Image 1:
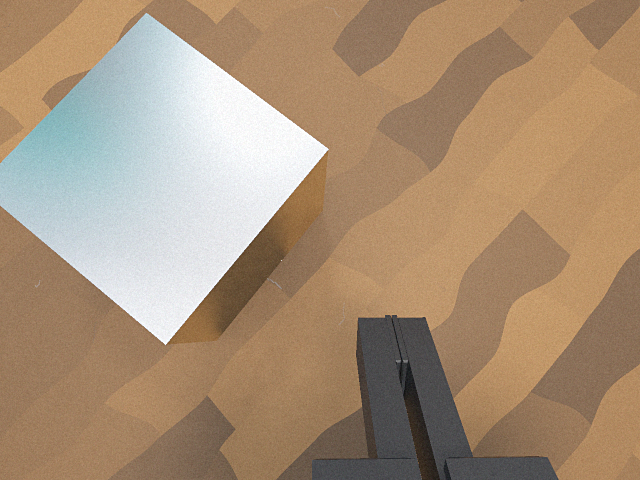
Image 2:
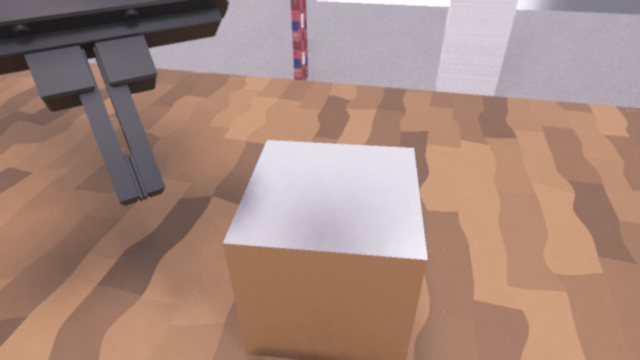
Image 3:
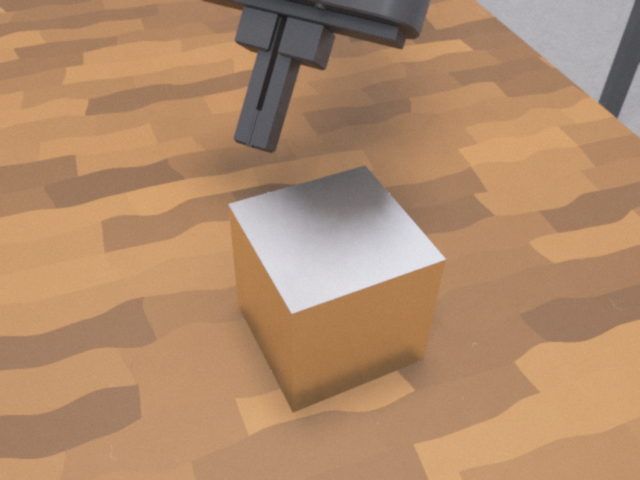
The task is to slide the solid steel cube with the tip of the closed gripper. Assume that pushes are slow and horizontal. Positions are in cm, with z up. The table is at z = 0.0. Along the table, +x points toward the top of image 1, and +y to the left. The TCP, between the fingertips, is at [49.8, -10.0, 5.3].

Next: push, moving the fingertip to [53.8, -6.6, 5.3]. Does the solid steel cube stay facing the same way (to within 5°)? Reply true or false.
false

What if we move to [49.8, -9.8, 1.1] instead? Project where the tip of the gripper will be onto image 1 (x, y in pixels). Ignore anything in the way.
[363, 333]

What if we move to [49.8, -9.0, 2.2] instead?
[342, 333]

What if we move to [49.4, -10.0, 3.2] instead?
[378, 349]

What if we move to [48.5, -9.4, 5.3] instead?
[365, 390]

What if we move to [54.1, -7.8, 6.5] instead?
[303, 150]

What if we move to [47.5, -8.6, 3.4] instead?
[332, 422]

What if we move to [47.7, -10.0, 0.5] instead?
[368, 399]
